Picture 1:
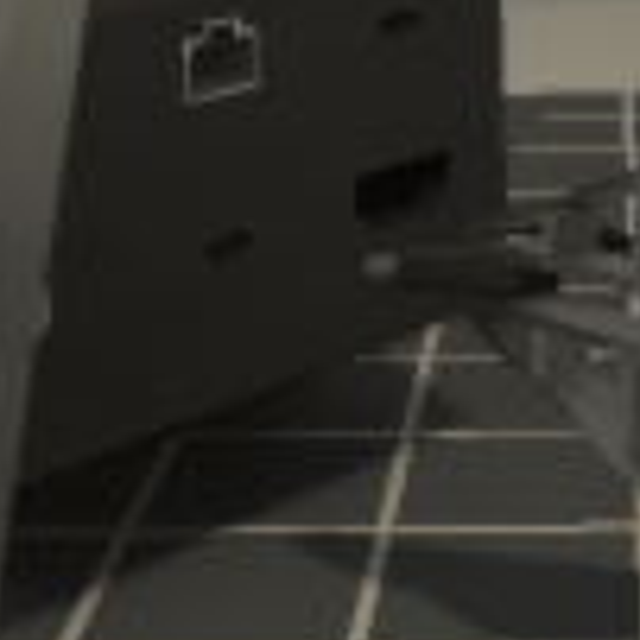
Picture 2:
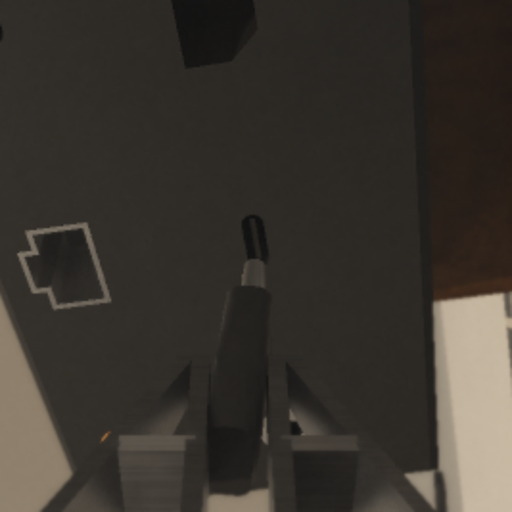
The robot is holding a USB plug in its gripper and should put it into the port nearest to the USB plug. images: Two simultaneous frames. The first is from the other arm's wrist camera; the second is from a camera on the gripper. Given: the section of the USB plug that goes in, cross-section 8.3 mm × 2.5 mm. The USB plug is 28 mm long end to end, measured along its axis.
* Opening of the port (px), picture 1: [229, 247]
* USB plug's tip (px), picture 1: [384, 264]
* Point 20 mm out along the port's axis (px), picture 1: [329, 270]
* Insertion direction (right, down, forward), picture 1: [-0.79, -0.07, 0.61]
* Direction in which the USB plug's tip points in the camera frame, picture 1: [-0.78, 0.03, 0.63]
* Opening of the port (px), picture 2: [255, 241]
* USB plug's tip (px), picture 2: [254, 286]
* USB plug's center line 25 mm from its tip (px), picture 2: [233, 438]
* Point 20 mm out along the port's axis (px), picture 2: [257, 331]
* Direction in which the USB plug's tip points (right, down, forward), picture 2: [0.10, -0.70, 0.70]
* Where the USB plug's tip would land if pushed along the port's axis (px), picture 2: [252, 186]
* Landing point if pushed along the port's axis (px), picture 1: [273, 239]

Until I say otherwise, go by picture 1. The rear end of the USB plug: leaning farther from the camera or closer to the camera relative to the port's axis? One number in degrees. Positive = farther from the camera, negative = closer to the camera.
-3

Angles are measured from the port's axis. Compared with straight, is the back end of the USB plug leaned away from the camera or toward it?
Toward the camera

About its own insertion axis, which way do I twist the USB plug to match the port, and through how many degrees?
Counterclockwise, through 9 degrees.

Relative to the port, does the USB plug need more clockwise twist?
No.

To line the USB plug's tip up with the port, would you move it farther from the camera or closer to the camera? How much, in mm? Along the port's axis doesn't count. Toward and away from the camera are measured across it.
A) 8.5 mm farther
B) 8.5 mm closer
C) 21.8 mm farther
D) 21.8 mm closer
B

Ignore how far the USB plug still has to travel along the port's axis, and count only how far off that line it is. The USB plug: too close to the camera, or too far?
Too far

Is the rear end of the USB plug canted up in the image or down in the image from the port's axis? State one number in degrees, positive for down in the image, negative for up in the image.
-5

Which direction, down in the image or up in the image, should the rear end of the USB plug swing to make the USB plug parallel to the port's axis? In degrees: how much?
Down, 5°

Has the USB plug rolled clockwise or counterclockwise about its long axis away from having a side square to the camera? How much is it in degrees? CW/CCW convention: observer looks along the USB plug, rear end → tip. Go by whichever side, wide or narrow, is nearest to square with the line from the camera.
Can't tell exactly from this view: probably between 22° clockwise and 14° counterclockwise. A closer look or another angle would help.
